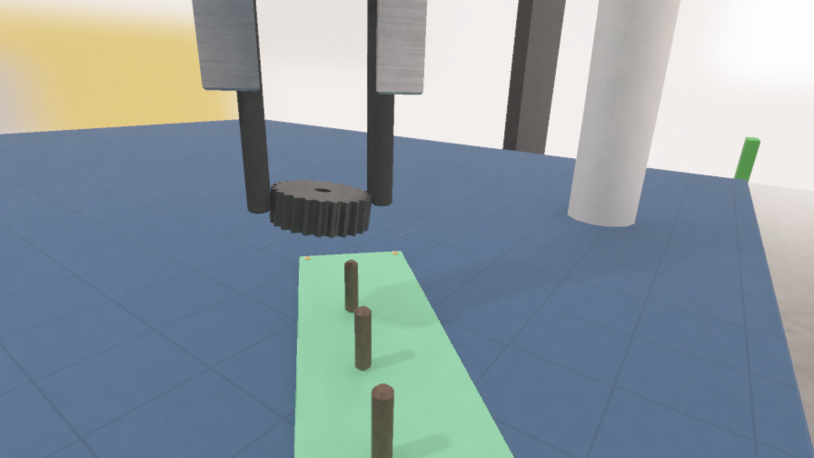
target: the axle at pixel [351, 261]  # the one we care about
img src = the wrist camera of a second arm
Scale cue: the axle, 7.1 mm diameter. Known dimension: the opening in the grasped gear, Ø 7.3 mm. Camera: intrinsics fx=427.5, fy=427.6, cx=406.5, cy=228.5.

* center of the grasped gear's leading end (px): (320, 222)
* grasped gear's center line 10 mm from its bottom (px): (322, 200)
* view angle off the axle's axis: 66°
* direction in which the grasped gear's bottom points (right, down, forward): [-0.14, 0.95, 0.27]
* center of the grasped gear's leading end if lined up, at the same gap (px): (350, 212)
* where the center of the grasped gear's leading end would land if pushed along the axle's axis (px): (322, 274)
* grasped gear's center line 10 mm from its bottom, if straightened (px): (319, 201)

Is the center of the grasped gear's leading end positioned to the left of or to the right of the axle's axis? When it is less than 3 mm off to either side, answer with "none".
left

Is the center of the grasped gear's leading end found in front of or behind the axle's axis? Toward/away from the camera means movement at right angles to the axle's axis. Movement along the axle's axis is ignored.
in front

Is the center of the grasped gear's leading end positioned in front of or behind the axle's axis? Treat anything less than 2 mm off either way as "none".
in front
